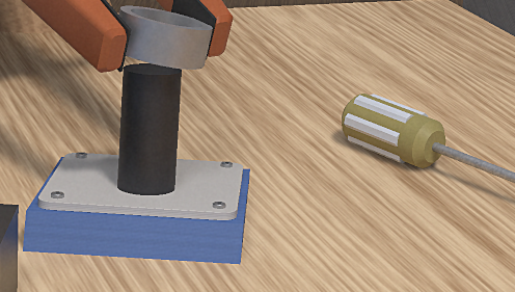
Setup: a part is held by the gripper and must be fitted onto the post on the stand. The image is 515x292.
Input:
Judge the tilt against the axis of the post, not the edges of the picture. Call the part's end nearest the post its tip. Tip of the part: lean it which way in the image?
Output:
Right
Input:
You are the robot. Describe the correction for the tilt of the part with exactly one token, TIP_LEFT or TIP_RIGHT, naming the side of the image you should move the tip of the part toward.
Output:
TIP_RIGHT
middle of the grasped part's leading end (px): [158, 56]
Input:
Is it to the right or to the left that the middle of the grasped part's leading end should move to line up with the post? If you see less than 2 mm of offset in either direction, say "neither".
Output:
neither
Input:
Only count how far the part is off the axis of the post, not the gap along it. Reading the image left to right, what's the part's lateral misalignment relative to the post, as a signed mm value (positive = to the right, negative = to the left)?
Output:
+1.4 mm
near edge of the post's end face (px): [152, 74]
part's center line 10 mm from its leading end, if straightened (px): [159, 24]
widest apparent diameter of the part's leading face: 94 px
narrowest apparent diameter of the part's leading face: 16 px
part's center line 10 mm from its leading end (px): [165, 25]
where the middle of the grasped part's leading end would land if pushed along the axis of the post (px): [157, 70]
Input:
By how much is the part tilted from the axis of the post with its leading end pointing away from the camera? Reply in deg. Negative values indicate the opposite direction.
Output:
0
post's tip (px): [152, 69]
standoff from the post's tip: 4.3 mm
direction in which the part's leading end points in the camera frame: [-0.24, 0.96, 0.14]
